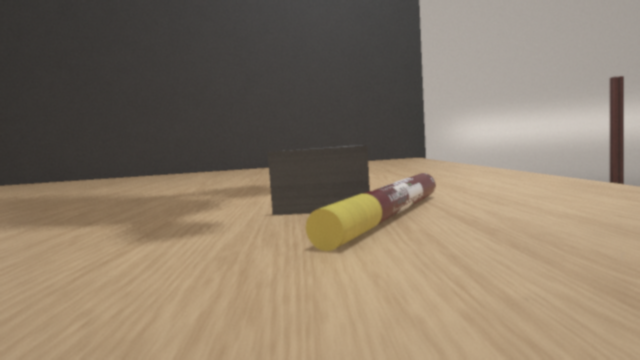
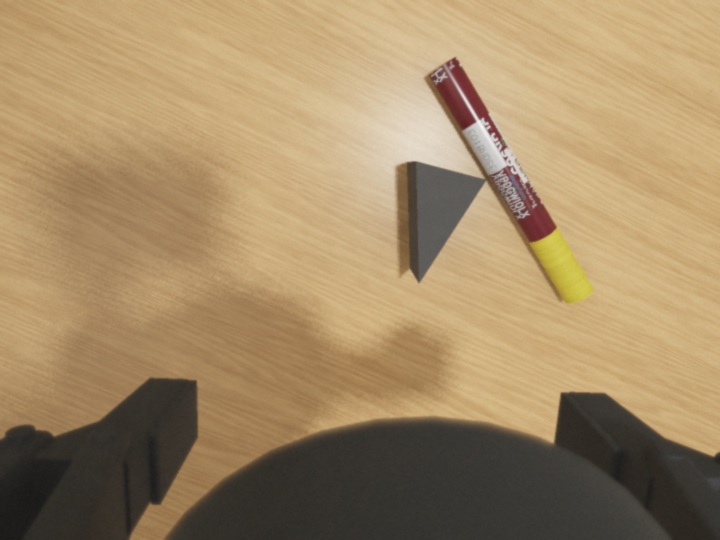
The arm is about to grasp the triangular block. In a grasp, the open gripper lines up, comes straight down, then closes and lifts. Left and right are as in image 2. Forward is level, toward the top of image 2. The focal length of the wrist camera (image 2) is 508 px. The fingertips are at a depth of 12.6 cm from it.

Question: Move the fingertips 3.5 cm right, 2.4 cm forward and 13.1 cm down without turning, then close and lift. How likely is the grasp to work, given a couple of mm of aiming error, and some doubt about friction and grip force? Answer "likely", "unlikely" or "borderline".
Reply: likely

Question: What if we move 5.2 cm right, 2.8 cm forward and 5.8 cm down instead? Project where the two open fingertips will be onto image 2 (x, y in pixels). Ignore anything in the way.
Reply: [391, 253] and [641, 264]

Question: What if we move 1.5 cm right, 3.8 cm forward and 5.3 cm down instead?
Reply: [283, 228] and [547, 239]

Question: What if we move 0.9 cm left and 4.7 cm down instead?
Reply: [212, 343] and [474, 352]
